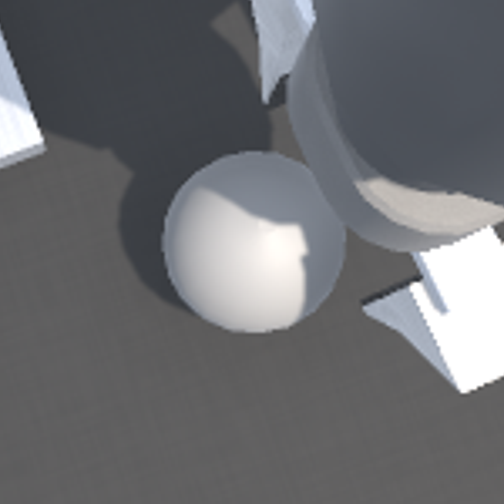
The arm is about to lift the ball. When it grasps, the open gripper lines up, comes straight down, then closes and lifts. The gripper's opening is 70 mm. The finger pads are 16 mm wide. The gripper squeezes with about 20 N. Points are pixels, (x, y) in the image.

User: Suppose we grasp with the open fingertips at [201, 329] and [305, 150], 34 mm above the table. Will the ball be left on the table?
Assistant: No.
